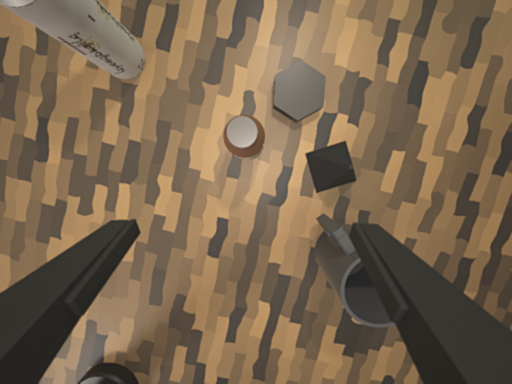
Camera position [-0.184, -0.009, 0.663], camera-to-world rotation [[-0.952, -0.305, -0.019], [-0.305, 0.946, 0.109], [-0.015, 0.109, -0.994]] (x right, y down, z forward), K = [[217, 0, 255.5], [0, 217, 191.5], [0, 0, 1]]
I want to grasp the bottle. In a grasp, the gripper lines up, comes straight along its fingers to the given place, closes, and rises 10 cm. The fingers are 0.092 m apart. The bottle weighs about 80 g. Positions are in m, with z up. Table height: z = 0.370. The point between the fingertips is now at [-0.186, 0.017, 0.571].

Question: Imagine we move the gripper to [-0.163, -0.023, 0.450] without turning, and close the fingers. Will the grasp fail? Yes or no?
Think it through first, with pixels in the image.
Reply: Open fingertips: [194, 146] and [290, 147]
Their height above the table: 0.080 m
Way in: clear.
The fingers overlap it by 0.010 m from their tips.
They only catch its edge, so the first finger pushes it aside.
Answer: Yes

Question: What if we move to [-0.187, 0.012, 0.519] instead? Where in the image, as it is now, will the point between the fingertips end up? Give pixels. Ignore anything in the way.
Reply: [252, 198]

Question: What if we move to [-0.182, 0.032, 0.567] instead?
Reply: [226, 252]
